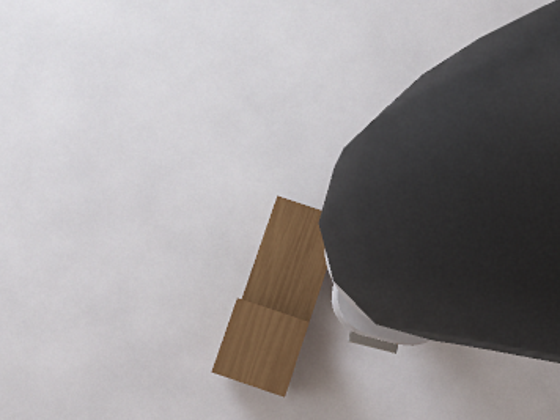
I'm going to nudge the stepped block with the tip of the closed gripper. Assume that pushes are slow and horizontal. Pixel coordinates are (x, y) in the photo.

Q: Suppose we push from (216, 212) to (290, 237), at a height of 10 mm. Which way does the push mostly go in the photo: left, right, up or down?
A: right

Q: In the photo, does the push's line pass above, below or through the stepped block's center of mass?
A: Above it

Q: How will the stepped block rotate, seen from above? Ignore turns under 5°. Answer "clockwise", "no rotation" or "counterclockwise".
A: clockwise
